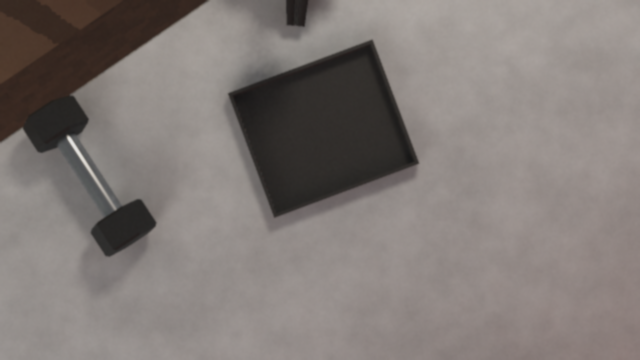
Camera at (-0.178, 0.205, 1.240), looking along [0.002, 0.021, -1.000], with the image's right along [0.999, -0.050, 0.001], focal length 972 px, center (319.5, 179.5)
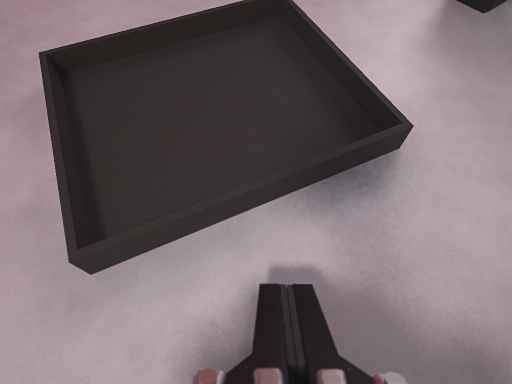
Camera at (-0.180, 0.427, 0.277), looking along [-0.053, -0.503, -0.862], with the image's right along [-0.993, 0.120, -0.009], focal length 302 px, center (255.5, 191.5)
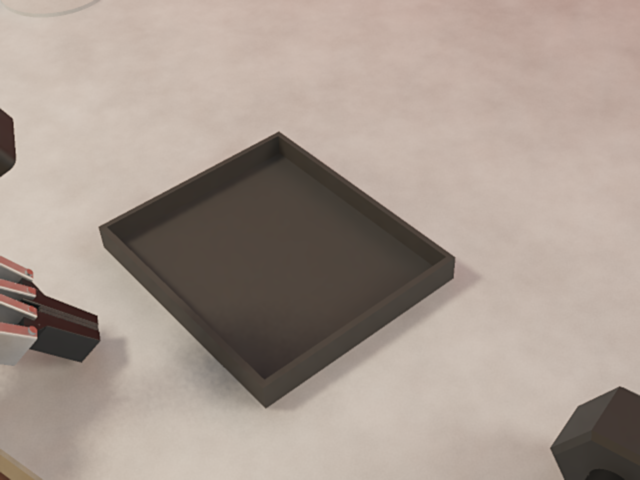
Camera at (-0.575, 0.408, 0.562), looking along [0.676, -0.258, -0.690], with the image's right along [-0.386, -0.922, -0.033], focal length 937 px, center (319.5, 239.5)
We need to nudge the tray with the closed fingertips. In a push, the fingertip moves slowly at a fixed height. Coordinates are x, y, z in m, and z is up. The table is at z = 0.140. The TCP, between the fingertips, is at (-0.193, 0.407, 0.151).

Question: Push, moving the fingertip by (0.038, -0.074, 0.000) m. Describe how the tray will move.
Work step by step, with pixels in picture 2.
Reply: The push goes from (285, 306) to (188, 164).
In picture 2, it goes mostly up.
The center of mass is at (211, 104). Projected to the push's height, it's at (209, 95).
The push's line passes left of the center of mass.
Pushing up, left of the center of mass, turns it clockwise.
Answer: It slides, and turns clockwise by about 15° (seen from above).

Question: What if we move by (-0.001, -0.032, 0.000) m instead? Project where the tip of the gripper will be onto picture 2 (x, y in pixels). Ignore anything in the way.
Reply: (276, 231)

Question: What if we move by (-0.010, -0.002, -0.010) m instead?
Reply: (305, 301)

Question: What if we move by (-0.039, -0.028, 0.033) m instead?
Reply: (385, 192)

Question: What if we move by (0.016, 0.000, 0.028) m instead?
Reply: (241, 296)
